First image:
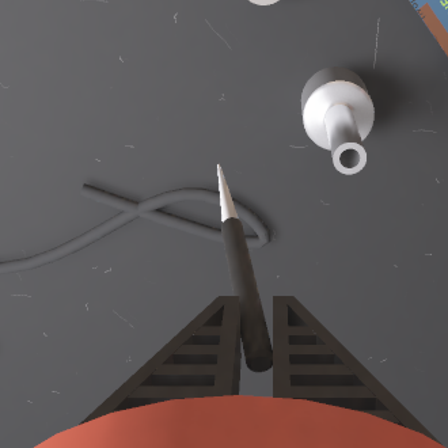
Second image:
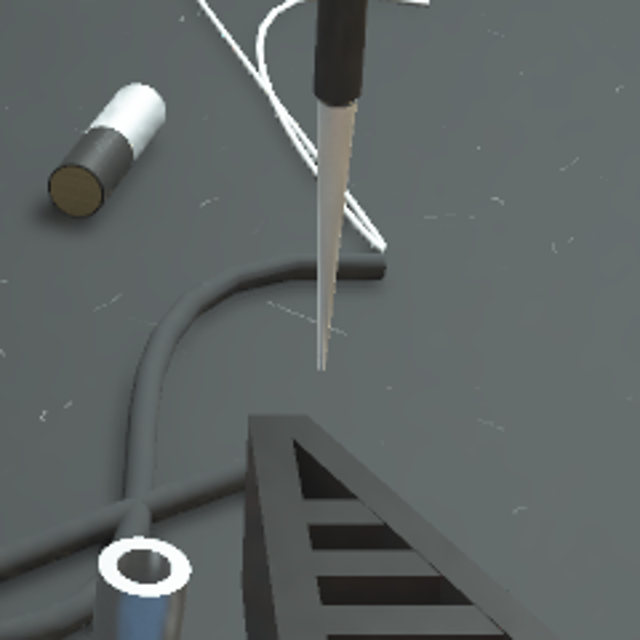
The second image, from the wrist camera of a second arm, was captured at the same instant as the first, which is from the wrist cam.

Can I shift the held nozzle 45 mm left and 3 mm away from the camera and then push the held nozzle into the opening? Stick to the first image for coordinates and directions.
No. That move goes the wrong way. Swing the held nozzle's rear end 8 degrees left and 2 degrees toward the camera, pivoting on its tip. Move the held nozzle 45 mm right and 3 mm away from the camera. Then guide it straight in.
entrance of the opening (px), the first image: (349, 158)
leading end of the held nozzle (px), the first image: (218, 165)
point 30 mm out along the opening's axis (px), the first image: (358, 192)
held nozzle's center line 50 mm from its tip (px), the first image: (233, 234)
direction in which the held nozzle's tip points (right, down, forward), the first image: [-0.15, -0.52, 0.84]
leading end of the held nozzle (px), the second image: (321, 368)
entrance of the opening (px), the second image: (144, 566)
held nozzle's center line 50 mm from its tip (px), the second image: (339, 59)
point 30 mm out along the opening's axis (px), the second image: (168, 369)
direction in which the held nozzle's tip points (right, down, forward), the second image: [0.02, 0.77, 0.63]
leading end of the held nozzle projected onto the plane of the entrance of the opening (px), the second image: (313, 413)
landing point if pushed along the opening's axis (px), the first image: (220, 157)
